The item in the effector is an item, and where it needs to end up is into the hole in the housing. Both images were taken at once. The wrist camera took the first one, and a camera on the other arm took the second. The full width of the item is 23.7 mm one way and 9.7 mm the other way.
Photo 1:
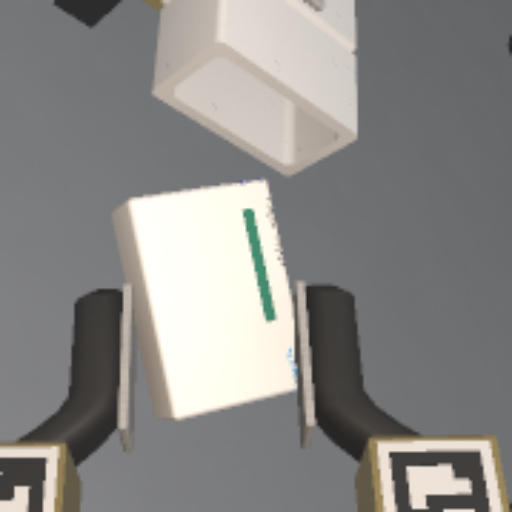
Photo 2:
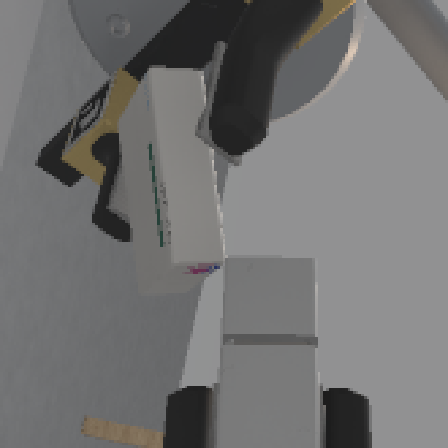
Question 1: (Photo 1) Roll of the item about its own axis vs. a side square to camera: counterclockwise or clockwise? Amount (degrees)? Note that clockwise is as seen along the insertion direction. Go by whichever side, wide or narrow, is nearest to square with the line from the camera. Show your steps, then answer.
Across its leading end, its midline runs from (121,204) to (252,184)
Square to the camera, that would run from (118,209) to (259,179)
So it's rolled about 24° clockwise
Answer: 24 degrees clockwise
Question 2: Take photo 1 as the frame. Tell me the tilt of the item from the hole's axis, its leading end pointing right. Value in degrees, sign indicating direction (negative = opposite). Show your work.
Leading end at (188,194)
30 mm back along its center line: (228,380)
If it were straight, that would be at (175,369)
The difference has a component of 52.3 px right
At about 6.65 px/mm, that's 52.3 / 6.65 = 7.9 mm
Its tail end leans asin(7.9 / 30) = 15° that way, so its leading end points left
Answer: -15
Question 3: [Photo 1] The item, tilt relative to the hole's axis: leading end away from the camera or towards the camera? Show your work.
If it were straight, the item would be seen about 56° from end-on
It's seen about 82° from end-on
Its tail end leans 82 - 56 = 26° away from the camera, so its leading end points towards the camera
Answer: towards
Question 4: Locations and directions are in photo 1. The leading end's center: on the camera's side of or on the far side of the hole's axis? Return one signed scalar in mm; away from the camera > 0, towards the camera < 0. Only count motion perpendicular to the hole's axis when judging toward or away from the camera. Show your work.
Photo 1: leading end at (188,194), hole at (257,115)
Photo 2: leading end at (180,280), hole at (269,311)
Let g be the gap along the axis, d the offset away from photo 1's camera, and s the offset to the right in photo 1
s ≈ -9.7 mm
In photo 1 it looks 12.3 mm out along the axis: 0.78 g + 0.63 d + 0.03 s = 12.3
In photo 2 it looks -16.1 mm across the axis (right is positive): -0.76 d + 0.66 s = -16.1
Solving: g = 5.8 mm, d = 12.8 mm
Answer: +12.8
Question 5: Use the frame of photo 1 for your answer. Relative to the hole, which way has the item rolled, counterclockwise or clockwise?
counterclockwise
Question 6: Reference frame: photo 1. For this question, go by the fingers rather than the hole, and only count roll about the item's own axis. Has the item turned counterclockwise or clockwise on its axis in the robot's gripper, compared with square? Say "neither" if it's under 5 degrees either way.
clockwise
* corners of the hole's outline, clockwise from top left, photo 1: (167,92), (220,53), (343,137), (288,167)
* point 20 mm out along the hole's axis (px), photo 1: (252,231)
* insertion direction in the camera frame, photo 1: [0.06, -0.90, 0.43]
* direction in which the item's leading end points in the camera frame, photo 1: [-0.21, -0.98, 0.00]
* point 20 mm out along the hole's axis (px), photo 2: (271,226)
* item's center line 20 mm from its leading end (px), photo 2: (166,170)
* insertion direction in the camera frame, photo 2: [-0.03, 0.87, -0.50]
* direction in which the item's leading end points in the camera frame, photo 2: [0.13, 0.99, -0.02]
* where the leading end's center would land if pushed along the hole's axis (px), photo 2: (178,306)
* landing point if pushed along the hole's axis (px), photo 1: (191,163)
